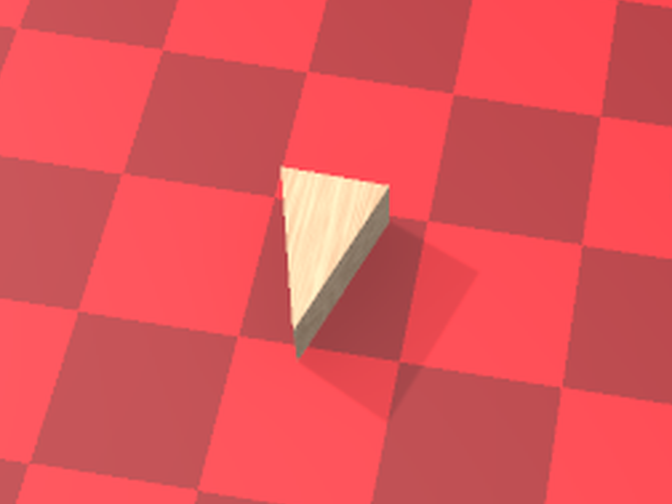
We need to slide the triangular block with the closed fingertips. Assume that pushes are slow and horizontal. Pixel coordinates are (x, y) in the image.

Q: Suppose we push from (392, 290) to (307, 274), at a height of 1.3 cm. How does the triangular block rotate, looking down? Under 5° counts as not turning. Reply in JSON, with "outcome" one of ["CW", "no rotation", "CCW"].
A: {"outcome": "CW"}
